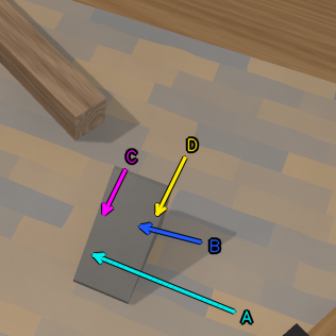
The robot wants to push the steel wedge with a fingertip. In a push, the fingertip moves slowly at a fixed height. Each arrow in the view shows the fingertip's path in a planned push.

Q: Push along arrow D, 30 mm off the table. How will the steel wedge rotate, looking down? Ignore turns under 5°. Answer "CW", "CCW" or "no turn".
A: CW
